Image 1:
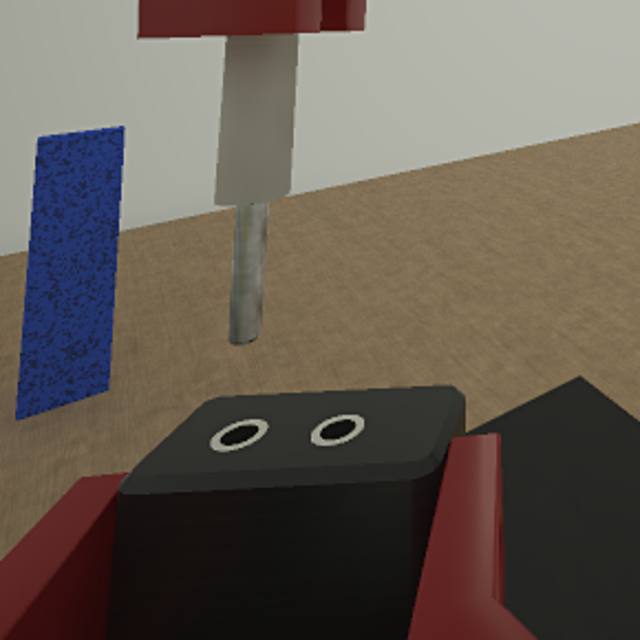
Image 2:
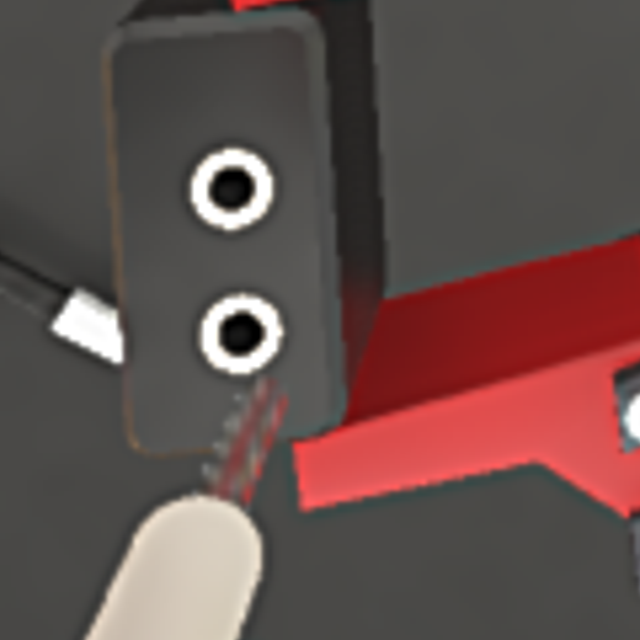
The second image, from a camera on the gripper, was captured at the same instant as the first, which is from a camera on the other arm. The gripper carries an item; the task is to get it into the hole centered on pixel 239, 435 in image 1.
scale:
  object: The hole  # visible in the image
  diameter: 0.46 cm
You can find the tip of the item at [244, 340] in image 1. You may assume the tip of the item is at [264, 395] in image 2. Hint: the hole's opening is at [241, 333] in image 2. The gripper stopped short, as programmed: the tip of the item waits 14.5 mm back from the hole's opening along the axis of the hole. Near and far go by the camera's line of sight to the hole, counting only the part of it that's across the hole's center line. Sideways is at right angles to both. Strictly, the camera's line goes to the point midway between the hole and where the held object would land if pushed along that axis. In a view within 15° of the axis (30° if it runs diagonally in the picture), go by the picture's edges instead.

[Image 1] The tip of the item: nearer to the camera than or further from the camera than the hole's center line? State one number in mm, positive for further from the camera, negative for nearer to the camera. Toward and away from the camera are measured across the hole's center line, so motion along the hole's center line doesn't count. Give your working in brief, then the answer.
Image 1: tip at [244, 340], hole at [239, 435]
Image 2: tip at [264, 395], hole at [241, 333]
Let g be the gap along the axis, d the offset away from image 1's camera, and s the offset to the right in image 1
s ≈ -0.1 mm
In image 1 it looks 10.1 mm out along the axis: 0.9 g + 0.43 d = 10.1
In image 2 it looks 3.9 mm across the axis (right is positive): -0.56 d - 0.83 s = 3.9
Solving: g = 14.5 mm, d = -6.8 mm
=> -6.8
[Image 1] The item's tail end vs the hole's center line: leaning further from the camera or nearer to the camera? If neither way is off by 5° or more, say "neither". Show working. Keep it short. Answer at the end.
If it were straight, the item would be seen about 69° from end-on
It's seen about 70° from end-on
Its tail end leans 70 - 69 = 1° further from the camera, so its tip points nearer to the camera
=> neither
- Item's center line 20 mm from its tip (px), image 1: [254, 181]
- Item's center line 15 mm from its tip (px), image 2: [208, 529]
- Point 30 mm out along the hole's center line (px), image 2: [123, 587]
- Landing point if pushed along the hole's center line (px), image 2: [306, 293]
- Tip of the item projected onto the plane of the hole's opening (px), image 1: [236, 463]
